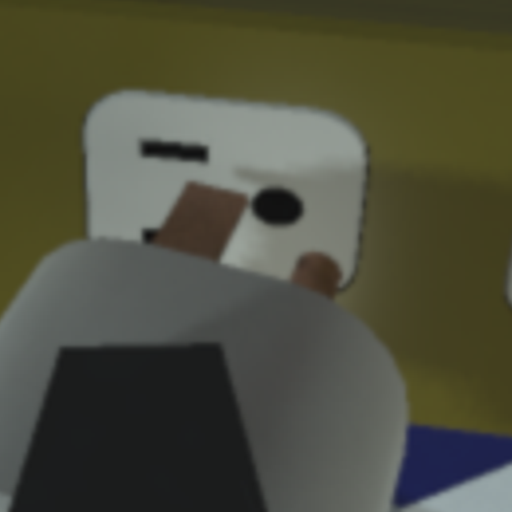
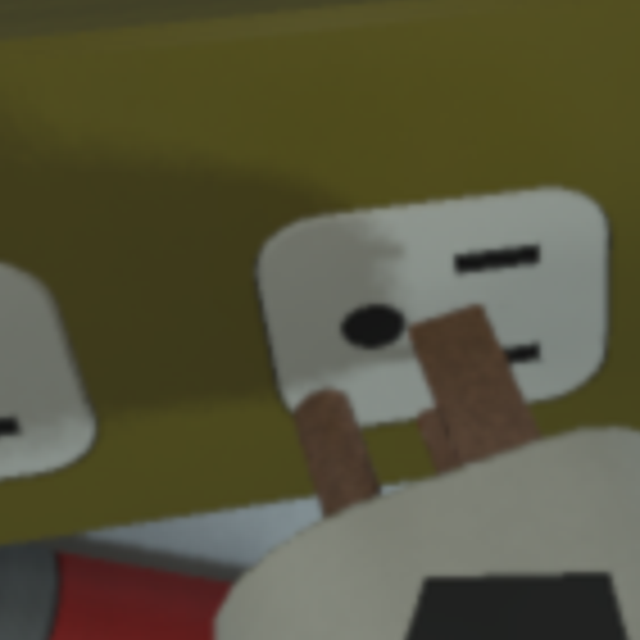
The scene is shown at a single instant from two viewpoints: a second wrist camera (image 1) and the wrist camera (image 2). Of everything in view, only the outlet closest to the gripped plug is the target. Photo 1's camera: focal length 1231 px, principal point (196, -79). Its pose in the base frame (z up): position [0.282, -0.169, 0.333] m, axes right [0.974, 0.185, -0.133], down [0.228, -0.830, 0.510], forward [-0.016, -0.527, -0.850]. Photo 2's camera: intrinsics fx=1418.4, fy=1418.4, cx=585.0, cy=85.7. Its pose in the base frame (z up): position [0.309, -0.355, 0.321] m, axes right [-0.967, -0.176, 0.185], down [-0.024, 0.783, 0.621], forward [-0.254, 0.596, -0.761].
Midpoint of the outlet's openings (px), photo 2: (441, 317)
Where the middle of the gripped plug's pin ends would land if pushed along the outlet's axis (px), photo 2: (382, 323)
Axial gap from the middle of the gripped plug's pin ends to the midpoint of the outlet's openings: 6.4 mm
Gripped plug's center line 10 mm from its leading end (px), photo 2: (426, 481)
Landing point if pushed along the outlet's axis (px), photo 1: (269, 208)
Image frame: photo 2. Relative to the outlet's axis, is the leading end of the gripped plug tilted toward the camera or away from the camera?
Toward
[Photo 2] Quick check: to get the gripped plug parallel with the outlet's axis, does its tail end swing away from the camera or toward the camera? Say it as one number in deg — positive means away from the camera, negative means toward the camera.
-5.6
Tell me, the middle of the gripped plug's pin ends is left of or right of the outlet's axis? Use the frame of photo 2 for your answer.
Left
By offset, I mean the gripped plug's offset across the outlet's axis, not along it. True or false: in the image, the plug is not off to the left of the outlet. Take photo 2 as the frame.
False
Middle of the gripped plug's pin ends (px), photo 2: (388, 380)
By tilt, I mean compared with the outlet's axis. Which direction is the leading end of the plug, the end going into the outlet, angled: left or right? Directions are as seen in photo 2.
left
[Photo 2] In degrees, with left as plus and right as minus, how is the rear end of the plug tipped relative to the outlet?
-12.1°
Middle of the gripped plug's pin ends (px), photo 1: (264, 253)
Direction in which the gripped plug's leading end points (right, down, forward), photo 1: [0.34, -0.40, 0.85]
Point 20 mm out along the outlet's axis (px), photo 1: (197, 352)
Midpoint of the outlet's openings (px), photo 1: (222, 201)
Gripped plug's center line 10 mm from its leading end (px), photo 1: (233, 319)
